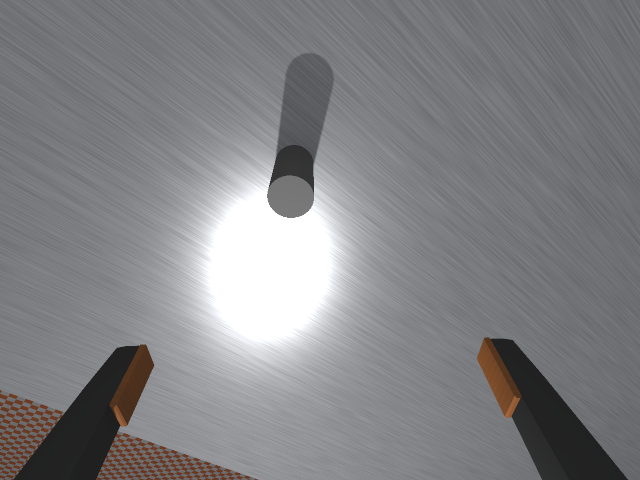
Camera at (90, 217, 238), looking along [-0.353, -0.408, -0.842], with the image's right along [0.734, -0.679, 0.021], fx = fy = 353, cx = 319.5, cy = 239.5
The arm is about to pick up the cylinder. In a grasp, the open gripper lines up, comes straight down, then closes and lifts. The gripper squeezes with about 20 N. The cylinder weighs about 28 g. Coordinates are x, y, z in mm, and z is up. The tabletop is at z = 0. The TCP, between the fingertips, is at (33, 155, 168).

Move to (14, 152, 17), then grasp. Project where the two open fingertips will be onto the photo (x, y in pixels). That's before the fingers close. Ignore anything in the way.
(222, 188) and (367, 186)

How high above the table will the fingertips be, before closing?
17 mm

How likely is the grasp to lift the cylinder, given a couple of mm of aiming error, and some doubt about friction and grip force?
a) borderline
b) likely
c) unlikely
a

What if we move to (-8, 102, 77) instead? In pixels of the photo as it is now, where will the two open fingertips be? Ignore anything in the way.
(243, 306) and (402, 303)

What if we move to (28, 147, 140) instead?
(188, 309) and (447, 305)

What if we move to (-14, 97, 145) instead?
(221, 422) and (431, 417)

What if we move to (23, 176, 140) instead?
(110, 274) and (392, 269)

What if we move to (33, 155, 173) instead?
(144, 368) and (486, 361)

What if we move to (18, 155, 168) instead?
(123, 376) and (437, 369)

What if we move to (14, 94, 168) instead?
(260, 452) and (513, 446)
